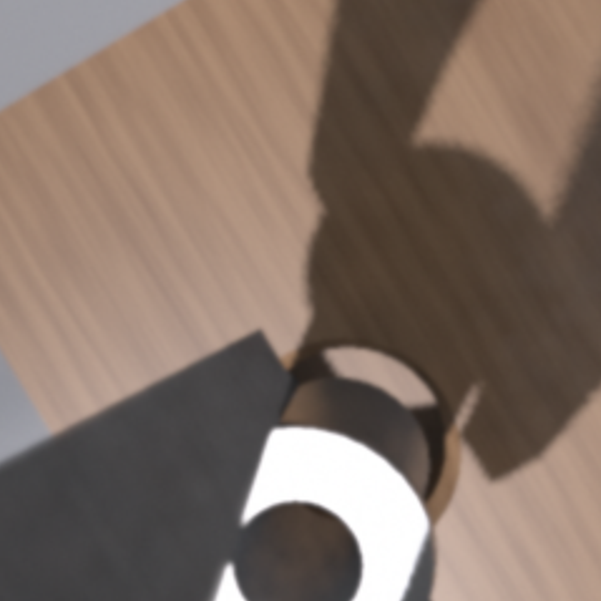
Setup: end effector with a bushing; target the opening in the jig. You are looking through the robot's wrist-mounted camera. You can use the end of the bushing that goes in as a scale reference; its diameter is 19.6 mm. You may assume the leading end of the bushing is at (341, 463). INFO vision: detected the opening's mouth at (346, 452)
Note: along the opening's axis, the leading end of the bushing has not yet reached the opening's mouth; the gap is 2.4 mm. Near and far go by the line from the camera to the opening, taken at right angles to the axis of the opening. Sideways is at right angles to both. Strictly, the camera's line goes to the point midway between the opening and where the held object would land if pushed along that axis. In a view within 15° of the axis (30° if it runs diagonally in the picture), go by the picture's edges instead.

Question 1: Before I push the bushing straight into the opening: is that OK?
Yes. It's lined up and straight, so slide it straight in.
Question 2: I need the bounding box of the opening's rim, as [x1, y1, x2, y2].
[248, 355, 443, 547]
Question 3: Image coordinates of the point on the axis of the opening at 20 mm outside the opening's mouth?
(304, 548)
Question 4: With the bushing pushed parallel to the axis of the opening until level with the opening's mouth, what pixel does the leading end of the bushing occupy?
(345, 453)
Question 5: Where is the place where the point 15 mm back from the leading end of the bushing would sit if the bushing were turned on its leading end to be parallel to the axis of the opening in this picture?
(310, 535)
